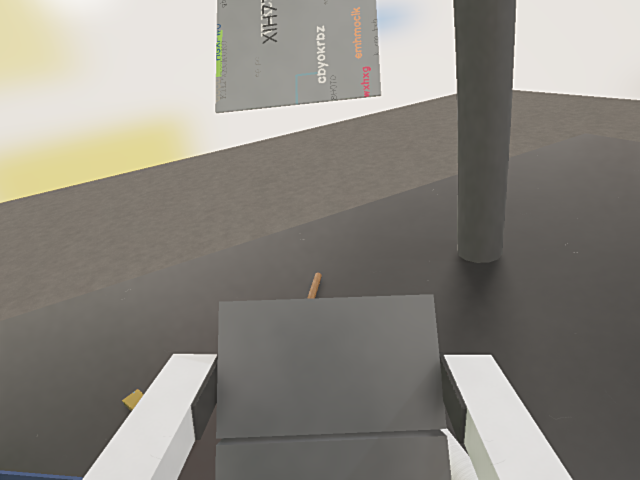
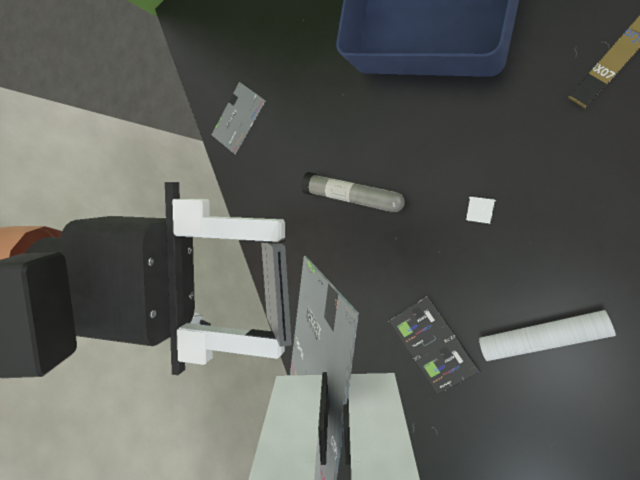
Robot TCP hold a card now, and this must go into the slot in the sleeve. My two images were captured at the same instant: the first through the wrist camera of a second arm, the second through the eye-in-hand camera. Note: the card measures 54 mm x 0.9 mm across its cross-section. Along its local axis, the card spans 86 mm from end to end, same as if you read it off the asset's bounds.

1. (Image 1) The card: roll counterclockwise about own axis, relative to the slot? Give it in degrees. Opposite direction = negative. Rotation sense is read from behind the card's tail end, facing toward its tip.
-10

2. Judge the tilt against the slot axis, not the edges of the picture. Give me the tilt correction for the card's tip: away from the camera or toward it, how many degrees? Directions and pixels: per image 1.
Toward the camera, 4°

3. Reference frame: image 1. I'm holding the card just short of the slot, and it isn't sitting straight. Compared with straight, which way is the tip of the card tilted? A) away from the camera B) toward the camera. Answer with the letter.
A

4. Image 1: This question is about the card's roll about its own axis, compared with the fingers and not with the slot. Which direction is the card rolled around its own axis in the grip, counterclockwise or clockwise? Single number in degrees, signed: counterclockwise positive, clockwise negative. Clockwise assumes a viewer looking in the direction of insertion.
-10

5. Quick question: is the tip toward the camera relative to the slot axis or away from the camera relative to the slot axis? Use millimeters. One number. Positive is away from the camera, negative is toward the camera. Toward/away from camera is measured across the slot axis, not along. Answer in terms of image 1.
-2.4

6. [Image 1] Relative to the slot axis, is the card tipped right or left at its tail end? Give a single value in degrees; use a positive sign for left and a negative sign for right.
0

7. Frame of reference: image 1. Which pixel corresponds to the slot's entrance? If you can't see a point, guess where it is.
(326, 299)

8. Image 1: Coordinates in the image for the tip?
(295, 104)

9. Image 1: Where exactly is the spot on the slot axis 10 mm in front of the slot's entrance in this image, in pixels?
(325, 265)

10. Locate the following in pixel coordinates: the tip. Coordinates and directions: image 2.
(297, 315)

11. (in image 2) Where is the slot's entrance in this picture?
(282, 297)

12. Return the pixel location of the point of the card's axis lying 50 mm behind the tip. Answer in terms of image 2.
(317, 360)

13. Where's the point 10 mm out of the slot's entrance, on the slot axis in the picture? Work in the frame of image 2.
(285, 301)

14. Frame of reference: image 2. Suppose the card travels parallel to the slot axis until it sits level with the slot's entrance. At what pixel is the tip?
(277, 285)

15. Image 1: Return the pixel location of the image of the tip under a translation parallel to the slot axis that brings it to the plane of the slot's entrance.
(300, 299)

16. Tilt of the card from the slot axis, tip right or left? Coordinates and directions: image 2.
Right

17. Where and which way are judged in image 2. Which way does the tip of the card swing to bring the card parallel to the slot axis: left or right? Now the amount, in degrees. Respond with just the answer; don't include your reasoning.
Left, 4°

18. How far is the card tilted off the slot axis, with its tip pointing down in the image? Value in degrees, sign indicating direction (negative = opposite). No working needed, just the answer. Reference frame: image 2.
-1
